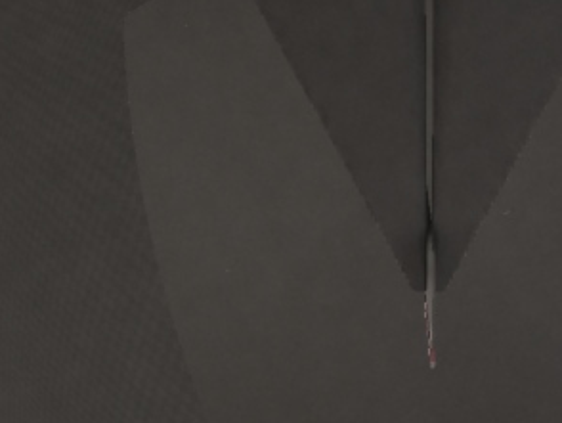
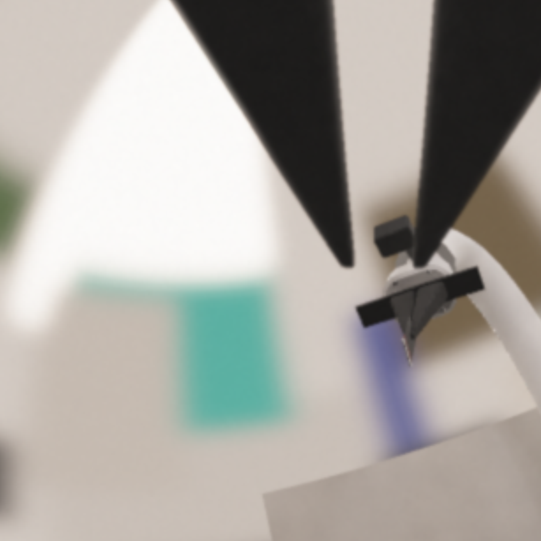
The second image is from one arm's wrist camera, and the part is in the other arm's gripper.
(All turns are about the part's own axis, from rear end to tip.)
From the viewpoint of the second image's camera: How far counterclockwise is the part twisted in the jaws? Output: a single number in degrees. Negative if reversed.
-5
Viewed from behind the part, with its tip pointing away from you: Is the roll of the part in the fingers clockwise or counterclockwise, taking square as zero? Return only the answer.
Counterclockwise
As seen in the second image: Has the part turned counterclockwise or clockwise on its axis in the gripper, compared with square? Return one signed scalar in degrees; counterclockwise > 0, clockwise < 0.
-5
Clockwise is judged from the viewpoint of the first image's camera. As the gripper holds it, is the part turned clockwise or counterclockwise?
Counterclockwise
